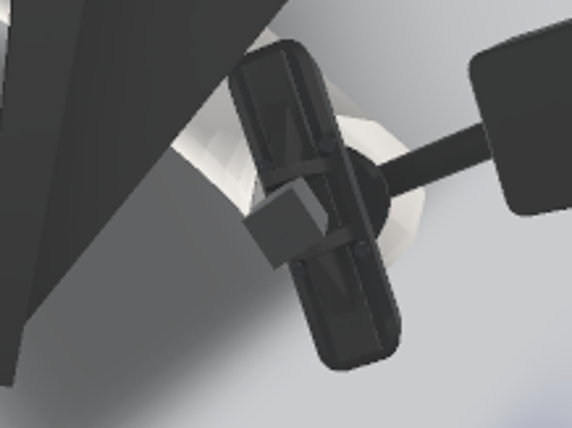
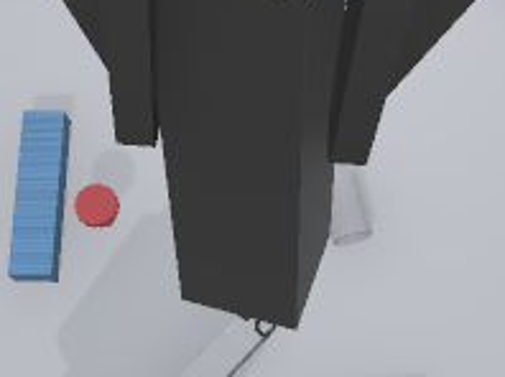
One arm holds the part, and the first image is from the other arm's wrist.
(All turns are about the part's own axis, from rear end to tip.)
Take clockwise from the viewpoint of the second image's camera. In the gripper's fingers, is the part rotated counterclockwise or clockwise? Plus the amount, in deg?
clockwise, 15°
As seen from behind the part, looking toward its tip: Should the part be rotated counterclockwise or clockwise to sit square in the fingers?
counterclockwise
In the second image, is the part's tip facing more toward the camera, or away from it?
away
